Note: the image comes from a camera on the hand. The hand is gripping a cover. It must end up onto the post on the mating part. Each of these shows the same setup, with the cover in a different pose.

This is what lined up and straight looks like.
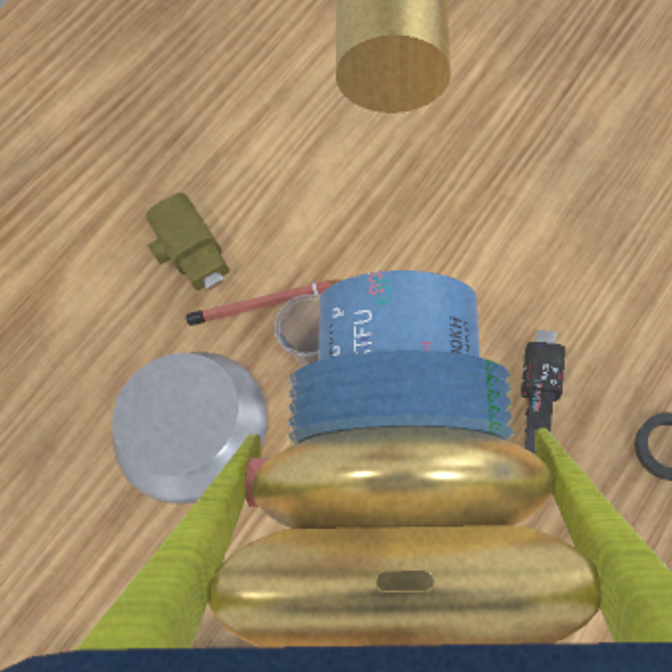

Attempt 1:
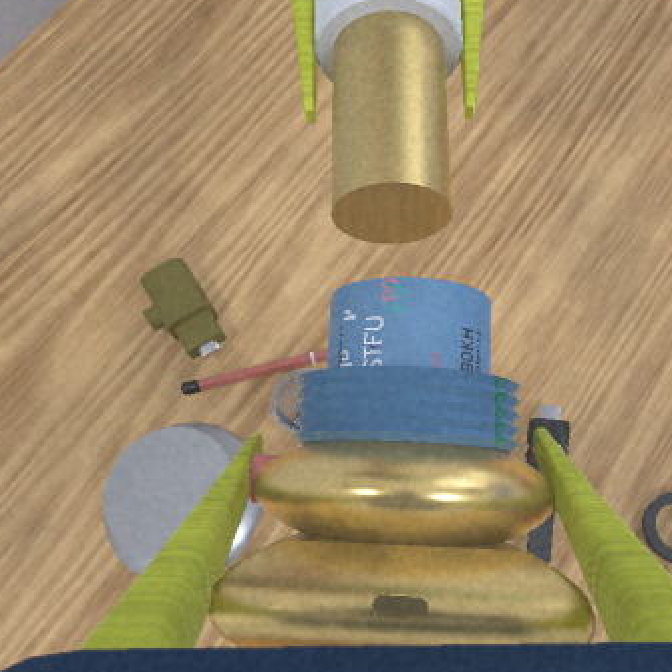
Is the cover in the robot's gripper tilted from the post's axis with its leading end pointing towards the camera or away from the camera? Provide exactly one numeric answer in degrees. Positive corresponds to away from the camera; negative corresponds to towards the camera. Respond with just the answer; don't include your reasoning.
-6.8
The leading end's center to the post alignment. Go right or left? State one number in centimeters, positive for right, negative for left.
-0.3
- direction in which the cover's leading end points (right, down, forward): [0.04, -0.98, 0.18]
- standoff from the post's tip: 2.0 cm

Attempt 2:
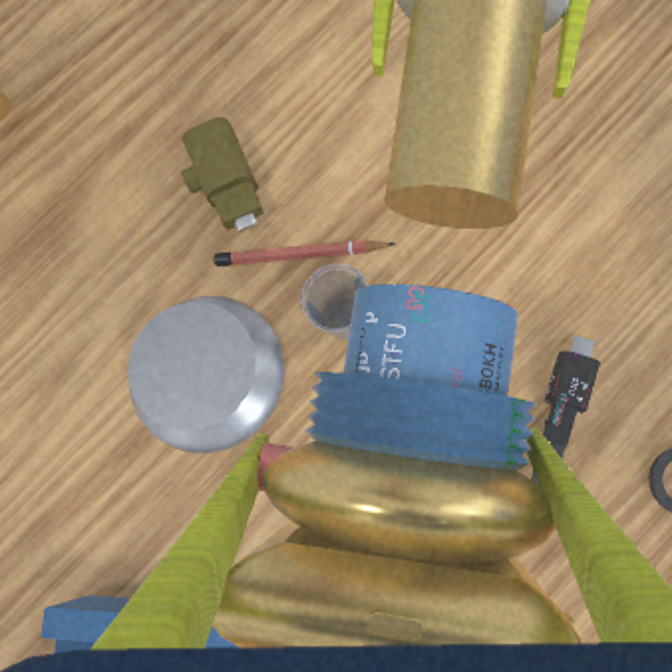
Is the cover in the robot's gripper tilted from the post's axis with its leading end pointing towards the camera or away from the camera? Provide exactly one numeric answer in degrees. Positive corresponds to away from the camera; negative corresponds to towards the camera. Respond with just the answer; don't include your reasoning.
+0.8
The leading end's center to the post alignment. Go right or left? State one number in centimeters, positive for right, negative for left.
0.0
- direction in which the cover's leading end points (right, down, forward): [0.14, -0.99, 0.08]
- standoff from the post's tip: 1.7 cm

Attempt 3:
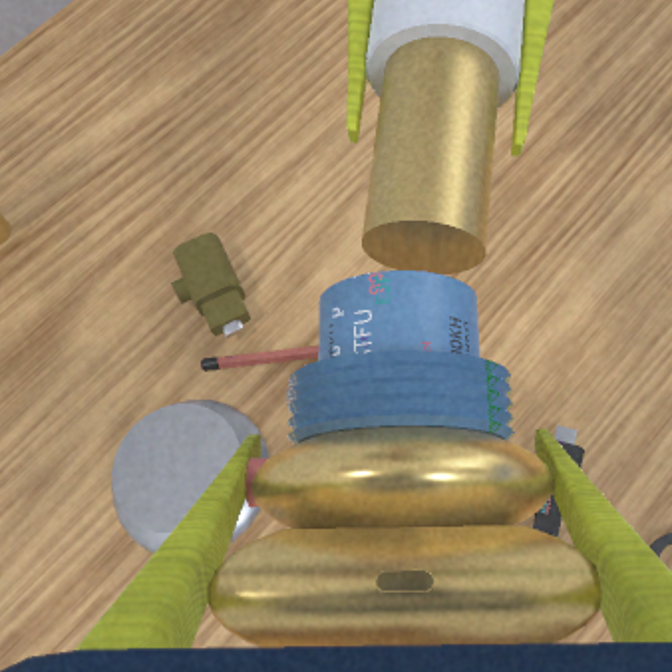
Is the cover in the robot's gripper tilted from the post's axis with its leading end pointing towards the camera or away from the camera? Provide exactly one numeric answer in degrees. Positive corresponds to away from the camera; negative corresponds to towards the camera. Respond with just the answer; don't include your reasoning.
+0.6
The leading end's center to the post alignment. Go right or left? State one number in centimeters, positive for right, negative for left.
+0.4
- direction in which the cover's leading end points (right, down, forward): [-0.01, -0.96, 0.27]
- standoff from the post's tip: 1.1 cm

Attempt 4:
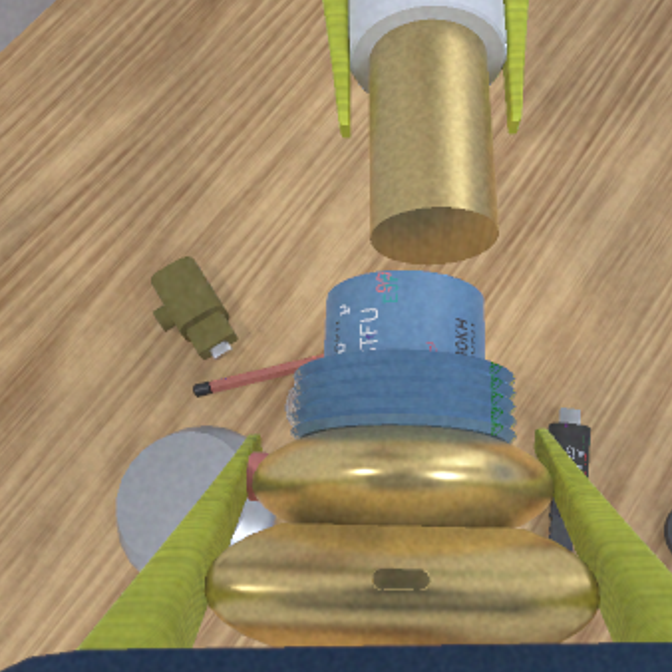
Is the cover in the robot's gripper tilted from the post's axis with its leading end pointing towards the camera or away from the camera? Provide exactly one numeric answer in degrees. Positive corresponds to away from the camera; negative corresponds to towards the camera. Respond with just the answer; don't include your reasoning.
+0.5
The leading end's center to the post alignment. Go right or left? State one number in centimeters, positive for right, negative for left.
+0.6
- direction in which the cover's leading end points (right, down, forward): [0.02, -0.96, 0.28]
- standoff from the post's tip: 1.1 cm

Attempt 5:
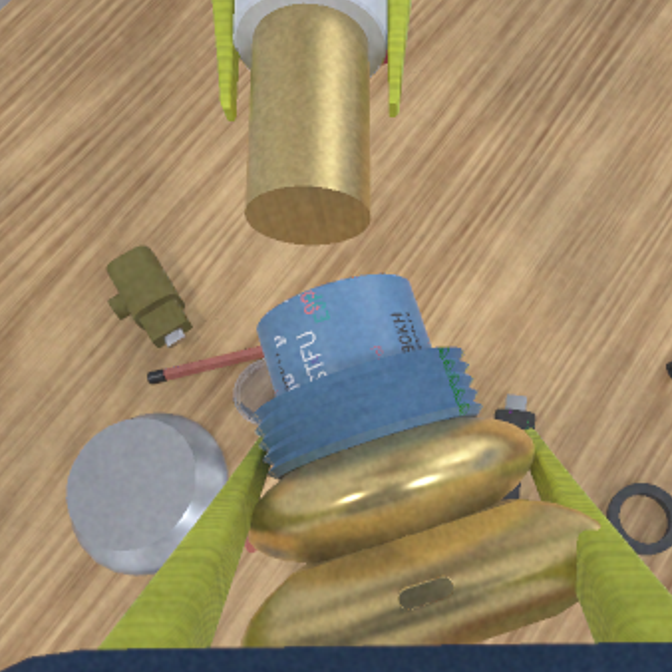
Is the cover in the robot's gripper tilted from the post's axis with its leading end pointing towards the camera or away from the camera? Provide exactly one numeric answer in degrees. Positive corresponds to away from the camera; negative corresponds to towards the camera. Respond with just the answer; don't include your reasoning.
-2.1
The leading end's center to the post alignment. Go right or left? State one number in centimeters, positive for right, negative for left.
-0.5
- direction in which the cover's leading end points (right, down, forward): [-0.30, -0.93, 0.19]
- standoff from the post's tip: 1.9 cm

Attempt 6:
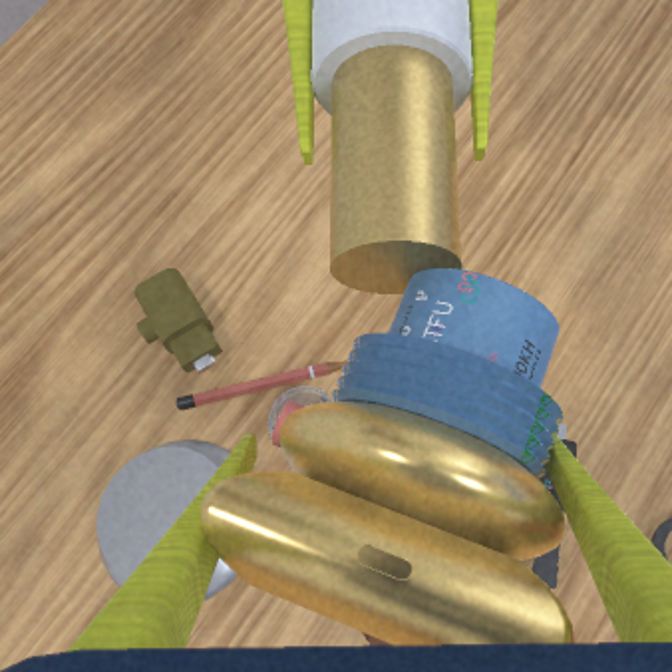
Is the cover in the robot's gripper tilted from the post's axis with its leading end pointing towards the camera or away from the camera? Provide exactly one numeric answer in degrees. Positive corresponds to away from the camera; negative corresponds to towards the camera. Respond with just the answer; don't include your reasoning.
+2.7
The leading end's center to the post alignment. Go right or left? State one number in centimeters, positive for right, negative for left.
-1.6
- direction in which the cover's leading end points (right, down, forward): [0.36, -0.90, 0.26]
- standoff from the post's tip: 0.6 cm
